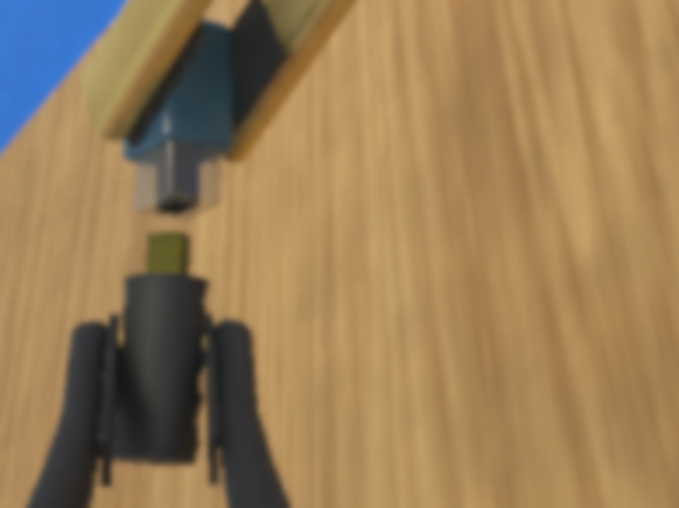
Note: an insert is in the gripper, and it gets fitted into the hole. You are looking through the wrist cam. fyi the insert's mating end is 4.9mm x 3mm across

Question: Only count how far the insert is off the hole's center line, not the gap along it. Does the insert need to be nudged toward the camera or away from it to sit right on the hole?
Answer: Toward it
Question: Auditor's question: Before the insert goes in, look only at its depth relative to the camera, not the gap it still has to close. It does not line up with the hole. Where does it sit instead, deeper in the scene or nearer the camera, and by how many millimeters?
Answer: Deeper in the scene, 5.1 mm
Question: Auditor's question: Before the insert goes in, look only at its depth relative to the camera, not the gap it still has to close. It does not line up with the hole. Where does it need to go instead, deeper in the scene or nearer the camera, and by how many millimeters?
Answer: Nearer the camera, 5.1 mm
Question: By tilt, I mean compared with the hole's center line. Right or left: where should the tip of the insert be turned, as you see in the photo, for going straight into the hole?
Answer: left
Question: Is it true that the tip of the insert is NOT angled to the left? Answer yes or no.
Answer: yes
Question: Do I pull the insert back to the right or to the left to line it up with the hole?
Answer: right
